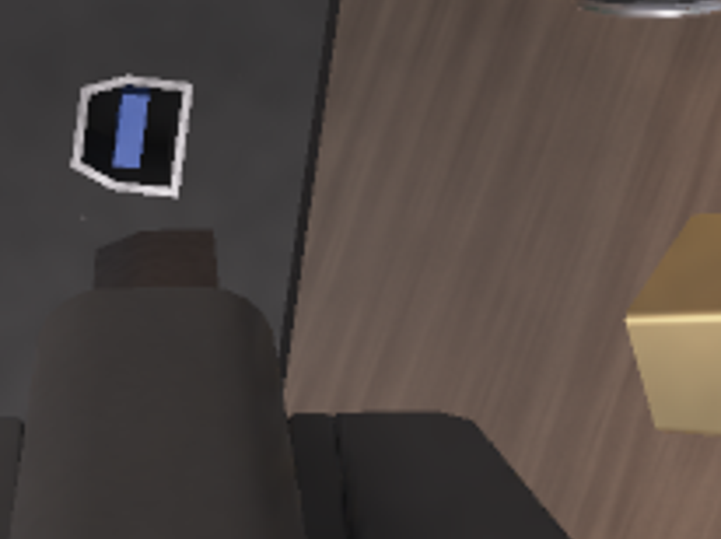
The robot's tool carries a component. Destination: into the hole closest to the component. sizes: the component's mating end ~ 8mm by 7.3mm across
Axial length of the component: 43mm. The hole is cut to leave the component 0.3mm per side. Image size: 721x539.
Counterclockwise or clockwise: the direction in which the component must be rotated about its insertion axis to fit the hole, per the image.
clockwise
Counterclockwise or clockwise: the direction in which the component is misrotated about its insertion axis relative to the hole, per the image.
counterclockwise
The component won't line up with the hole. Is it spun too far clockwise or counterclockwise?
It's spun 8.3° too far counterclockwise.
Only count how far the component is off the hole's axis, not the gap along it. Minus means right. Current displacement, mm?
-1.8 mm
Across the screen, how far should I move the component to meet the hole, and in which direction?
1.8 mm to the left
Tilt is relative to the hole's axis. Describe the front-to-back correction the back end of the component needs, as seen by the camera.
Leaning toward the camera
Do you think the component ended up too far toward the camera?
Yes
